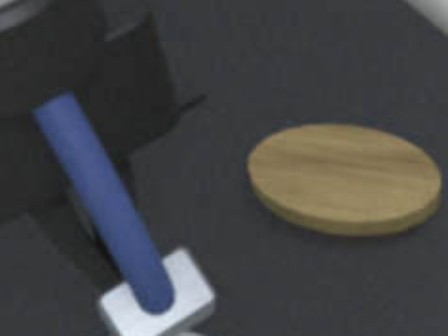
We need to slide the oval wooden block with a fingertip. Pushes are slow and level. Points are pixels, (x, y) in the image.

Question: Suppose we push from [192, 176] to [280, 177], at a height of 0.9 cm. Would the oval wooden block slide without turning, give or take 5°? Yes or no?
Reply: Yes
